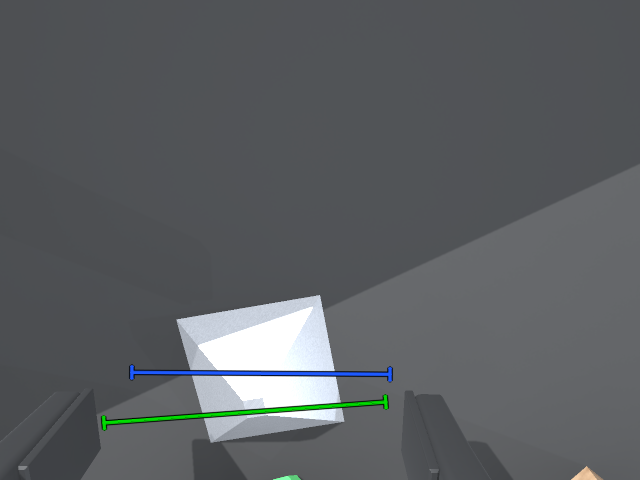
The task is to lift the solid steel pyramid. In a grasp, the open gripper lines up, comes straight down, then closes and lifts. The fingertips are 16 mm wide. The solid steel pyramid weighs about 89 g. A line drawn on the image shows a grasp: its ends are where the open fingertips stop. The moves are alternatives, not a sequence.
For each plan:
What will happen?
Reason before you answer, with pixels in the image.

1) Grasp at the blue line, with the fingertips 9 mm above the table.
Open fingertips: (131, 372) and (390, 374)
Way in: clear.
The fingers overlap it by 8 mm from their tips.
They meet a corner or a slope.
That's too steep for friction to hold.
Answer: It slips out of the fingers as they lift.

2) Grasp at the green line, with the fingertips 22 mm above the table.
Open fingertips: (104, 422) and (385, 402)
Way in: clear.
Between the pads: nothing. They close 5 mm short of it.
Answer: The fingers miss it, and close on air.
